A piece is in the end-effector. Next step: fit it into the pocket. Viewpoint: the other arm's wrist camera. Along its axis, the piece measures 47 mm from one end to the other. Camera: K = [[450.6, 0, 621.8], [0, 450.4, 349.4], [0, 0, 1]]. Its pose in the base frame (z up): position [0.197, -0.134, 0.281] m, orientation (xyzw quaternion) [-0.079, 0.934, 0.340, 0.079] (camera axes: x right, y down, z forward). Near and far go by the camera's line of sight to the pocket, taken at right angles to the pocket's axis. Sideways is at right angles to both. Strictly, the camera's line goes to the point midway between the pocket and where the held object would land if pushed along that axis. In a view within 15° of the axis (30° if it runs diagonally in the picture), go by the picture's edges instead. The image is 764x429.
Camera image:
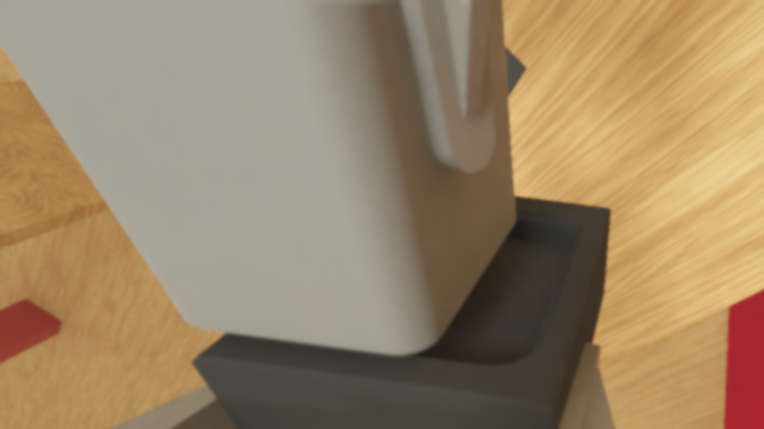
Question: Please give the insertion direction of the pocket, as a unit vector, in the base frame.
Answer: [0.00, 1.00, 0.00]
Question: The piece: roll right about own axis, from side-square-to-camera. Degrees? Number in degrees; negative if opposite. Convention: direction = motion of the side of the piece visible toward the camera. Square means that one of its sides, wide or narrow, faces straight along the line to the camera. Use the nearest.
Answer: -34
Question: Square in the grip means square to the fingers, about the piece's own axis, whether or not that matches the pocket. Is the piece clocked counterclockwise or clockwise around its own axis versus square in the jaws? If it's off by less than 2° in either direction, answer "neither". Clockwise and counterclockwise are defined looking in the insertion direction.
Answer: Counterclockwise
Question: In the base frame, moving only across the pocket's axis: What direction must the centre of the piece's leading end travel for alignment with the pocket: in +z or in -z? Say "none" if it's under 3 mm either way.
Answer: -z
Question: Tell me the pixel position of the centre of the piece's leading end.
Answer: (385, 259)
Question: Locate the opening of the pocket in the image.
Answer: (459, 262)
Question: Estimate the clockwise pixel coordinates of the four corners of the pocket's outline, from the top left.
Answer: (270, 328), (420, 199), (580, 220), (523, 362)
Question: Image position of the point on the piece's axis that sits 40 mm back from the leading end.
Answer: (320, 26)
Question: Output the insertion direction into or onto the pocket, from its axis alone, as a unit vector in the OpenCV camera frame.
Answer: [-0.09, 0.76, 0.64]
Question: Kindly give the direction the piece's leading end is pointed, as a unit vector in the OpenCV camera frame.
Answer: [-0.09, 0.76, 0.65]
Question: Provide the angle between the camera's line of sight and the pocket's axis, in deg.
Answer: 61°
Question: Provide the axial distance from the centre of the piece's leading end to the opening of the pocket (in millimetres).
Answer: 2.0 mm
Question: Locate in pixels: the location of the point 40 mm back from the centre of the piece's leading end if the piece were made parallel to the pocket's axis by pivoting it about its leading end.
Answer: (321, 26)
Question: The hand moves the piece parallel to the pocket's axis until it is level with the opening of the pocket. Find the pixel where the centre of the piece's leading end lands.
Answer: (387, 267)
